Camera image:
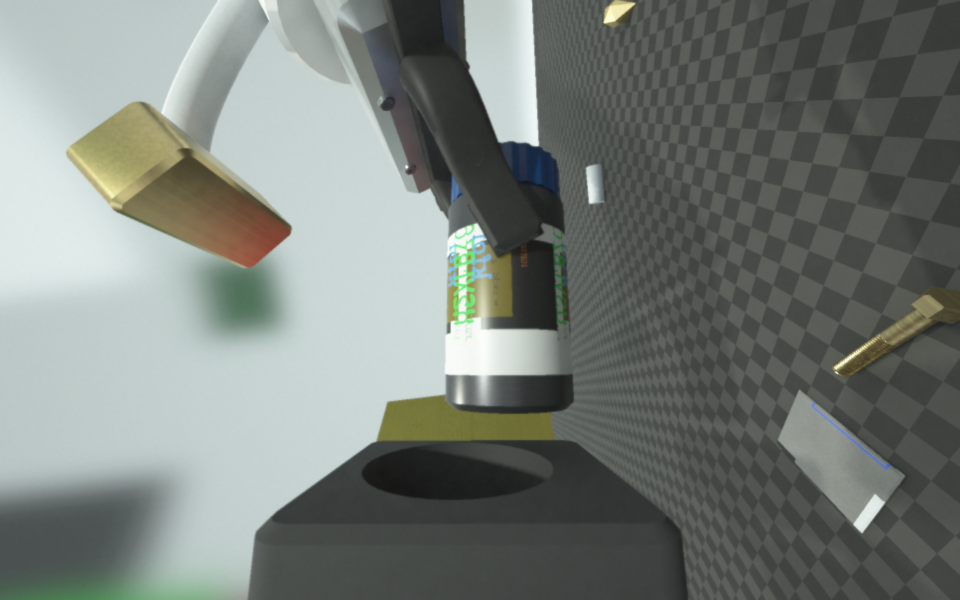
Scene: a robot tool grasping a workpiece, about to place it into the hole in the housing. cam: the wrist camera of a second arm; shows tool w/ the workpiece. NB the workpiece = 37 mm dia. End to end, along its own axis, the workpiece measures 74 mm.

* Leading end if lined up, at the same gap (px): (459,414)
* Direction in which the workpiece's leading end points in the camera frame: [0.00, 0.98, -0.20]
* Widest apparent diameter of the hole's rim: 191 px
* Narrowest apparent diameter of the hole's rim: 57 px
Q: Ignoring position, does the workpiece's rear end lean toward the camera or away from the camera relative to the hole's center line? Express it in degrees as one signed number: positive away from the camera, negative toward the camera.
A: 1
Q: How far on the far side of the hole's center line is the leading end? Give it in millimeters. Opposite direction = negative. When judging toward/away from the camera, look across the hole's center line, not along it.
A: 15.9
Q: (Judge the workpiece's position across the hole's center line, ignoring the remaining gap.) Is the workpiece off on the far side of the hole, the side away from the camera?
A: Yes
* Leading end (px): (508,406)
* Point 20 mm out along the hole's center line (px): (459,377)
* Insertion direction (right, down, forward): [0.00, 0.98, -0.19]
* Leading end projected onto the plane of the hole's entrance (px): (509,447)
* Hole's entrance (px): (458,463)
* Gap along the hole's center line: 11.3 mm
